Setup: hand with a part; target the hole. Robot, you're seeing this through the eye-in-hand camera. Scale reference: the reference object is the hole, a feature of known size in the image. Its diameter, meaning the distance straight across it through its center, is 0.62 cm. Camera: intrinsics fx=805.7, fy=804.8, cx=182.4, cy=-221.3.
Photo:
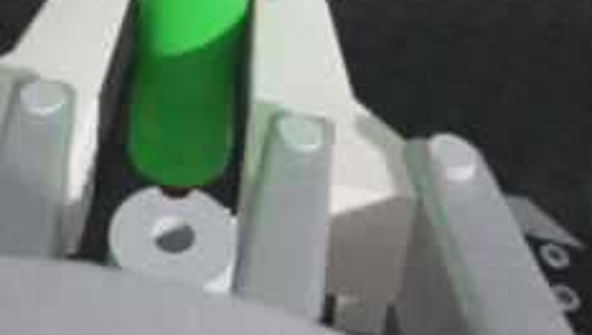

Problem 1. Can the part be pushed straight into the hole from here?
Yes. It's lined up and straight, so push it straight in.
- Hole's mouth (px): [173, 234]
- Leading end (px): [175, 185]
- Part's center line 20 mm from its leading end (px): [186, 71]
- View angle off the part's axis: 46°
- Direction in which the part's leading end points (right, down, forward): [-0.08, 0.95, 0.29]
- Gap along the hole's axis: 9 mm
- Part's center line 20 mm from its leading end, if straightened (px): [186, 71]
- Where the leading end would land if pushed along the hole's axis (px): [171, 235]
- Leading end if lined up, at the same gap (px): [177, 185]
